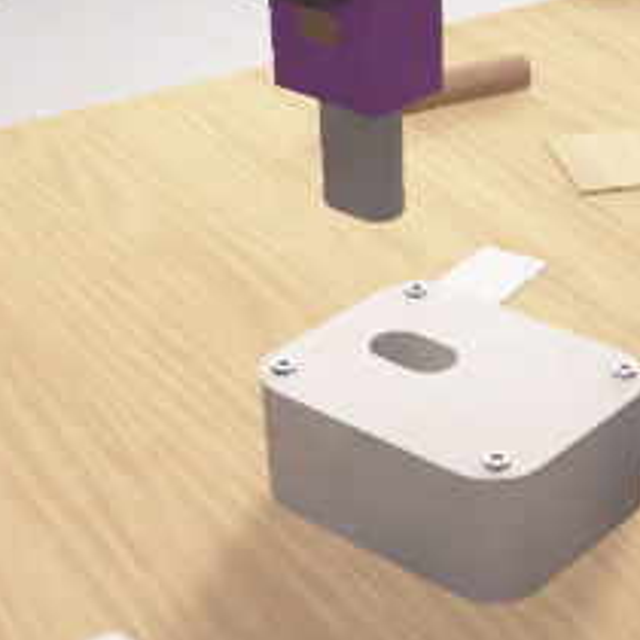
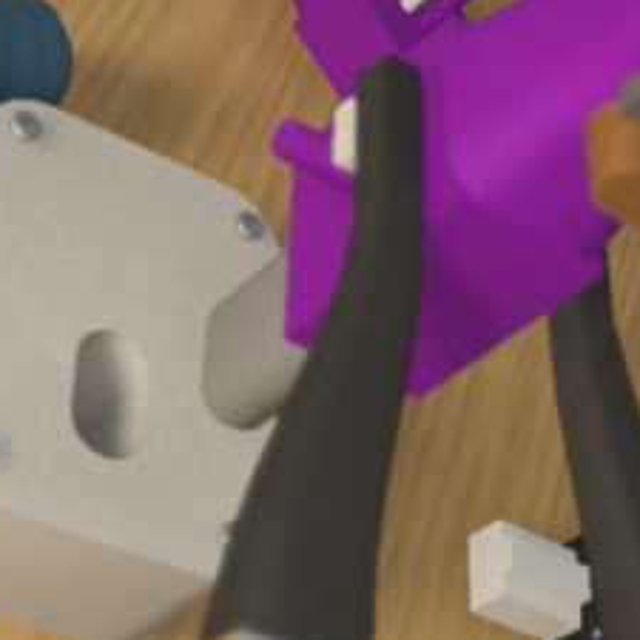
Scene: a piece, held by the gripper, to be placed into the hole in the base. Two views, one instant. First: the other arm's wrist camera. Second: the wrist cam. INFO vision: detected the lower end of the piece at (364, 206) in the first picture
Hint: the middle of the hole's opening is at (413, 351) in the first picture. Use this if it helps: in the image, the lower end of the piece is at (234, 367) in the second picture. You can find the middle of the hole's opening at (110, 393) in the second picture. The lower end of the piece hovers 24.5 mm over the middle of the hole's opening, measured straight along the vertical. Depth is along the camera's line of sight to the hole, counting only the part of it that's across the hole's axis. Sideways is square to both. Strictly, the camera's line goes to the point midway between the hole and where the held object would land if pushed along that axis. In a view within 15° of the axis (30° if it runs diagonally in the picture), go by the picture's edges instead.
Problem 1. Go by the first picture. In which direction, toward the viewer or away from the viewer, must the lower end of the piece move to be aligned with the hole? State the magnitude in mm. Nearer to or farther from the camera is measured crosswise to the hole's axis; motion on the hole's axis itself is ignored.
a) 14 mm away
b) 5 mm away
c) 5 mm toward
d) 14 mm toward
c

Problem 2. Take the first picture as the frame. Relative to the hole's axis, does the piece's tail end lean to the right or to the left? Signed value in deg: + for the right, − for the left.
0

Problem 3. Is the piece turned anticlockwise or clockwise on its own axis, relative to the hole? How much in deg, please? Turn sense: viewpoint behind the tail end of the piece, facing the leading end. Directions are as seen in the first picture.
2 degrees clockwise

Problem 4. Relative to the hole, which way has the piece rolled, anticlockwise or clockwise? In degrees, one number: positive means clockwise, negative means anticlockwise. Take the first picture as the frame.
+2

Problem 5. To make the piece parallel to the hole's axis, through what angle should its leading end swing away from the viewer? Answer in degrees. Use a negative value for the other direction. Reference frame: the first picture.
0
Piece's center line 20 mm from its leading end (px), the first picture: (359, 89)
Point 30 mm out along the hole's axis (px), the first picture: (407, 187)
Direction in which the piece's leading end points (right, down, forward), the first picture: [0.02, 0.85, 0.52]
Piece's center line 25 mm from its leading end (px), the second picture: (384, 251)
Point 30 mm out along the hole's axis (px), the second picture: (260, 270)
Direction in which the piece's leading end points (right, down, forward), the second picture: [-0.57, 0.52, 0.64]
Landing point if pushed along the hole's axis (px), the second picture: (111, 462)
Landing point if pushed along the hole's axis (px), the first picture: (371, 337)

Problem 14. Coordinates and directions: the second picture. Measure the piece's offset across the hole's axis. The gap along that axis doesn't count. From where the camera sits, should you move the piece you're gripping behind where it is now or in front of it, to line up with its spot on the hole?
Behind

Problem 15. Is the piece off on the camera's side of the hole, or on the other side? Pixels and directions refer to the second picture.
the camera's side
